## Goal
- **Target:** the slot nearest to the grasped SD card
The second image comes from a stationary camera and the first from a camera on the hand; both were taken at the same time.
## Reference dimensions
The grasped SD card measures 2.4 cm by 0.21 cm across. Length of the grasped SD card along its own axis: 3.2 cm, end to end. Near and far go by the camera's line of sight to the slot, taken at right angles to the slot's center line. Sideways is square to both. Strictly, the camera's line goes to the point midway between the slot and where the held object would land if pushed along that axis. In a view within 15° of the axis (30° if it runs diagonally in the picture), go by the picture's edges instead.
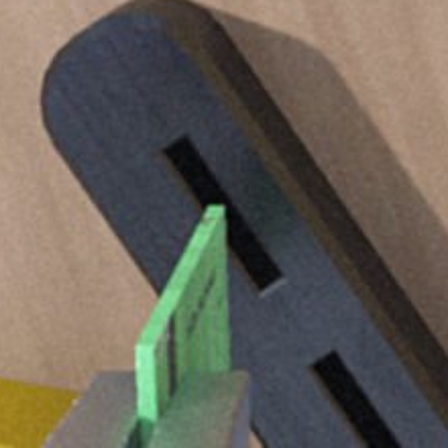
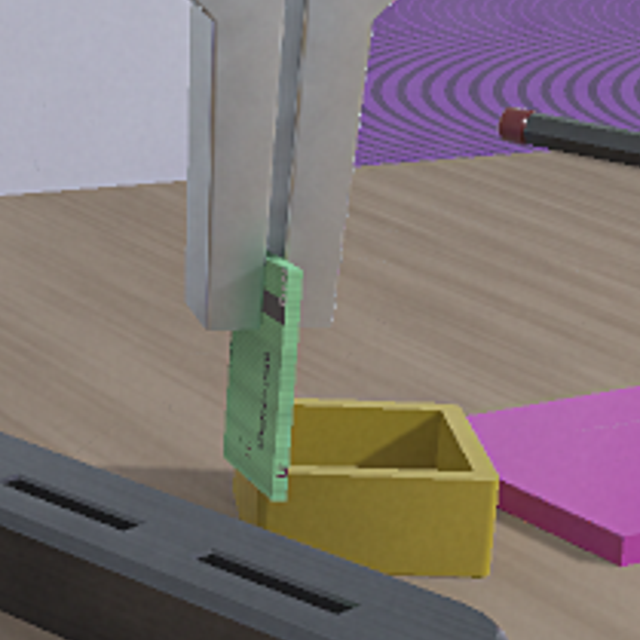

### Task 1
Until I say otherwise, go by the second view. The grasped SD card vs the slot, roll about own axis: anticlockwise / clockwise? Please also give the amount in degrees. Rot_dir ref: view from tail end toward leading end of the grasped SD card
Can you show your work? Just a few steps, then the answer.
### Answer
Across its leading end, its midline runs from (246, 479) to (260, 479)
Matched to the slot, that would run from (248, 480) to (258, 478)
So it's rolled about 34° clockwise
So: clockwise, 34 degrees
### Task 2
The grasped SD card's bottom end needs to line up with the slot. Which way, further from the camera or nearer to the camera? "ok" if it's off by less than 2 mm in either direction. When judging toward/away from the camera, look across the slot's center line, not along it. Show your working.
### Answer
The second view: leading end at (253, 479), slot at (272, 580)
The first view: leading end at (219, 286), slot at (222, 216)
Let g be the gap along the axis, d the offset away from the second view's camera, and s the offset to the right in the second view
s ≈ -3.8 mm
In the second view it looks 13.9 mm out along the axis: 0.93 g + 0.38 d = 13.9
In the first view it looks 8.2 mm out along the axis: 0.42 g + 0.89 d + 0.16 s = 8.2
Solving: g = 13.5 mm, d = 3.5 mm
So: nearer
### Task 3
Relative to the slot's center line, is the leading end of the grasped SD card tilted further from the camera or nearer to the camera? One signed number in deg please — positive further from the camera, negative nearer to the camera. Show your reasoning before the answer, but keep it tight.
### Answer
If it were straight, the grasped SD card would be seen about 70° from end-on
It's seen about 76° from end-on
Its tail end leans 76 - 70 = 6° further from the camera, so its leading end points nearer to the camera
So: -6
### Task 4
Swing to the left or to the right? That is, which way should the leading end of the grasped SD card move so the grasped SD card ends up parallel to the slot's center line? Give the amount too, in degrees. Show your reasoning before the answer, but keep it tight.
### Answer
Leading end at (253, 479)
30 mm back along its center line: (268, 268)
If it were straight, that would be at (268, 273)
The difference has a component of 1.2 px to the left
At about 7.28 px/mm, that's 1.2 / 7.28 = 0.2 mm
Its tail end leans asin(0.2 / 30) = 0° that way
So: 0 degrees
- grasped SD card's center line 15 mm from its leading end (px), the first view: (190, 352)
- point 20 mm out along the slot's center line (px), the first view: (190, 276)
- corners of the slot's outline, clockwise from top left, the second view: (193, 556), (212, 549), (355, 604), (336, 612)
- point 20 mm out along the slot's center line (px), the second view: (283, 446)
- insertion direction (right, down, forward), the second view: [-0.05, 0.96, 0.29]
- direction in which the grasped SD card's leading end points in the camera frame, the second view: [-0.06, 0.98, 0.19]
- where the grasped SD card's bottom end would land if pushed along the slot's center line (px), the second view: (246, 568)
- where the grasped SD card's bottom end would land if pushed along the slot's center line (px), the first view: (239, 245)
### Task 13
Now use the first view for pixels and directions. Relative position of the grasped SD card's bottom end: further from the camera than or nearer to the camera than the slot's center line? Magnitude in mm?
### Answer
further, 2.8 mm
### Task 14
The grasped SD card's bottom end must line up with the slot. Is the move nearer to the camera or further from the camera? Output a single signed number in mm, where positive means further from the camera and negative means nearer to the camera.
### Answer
-2.8
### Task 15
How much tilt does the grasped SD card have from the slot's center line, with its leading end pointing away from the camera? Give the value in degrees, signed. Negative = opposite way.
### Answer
-6
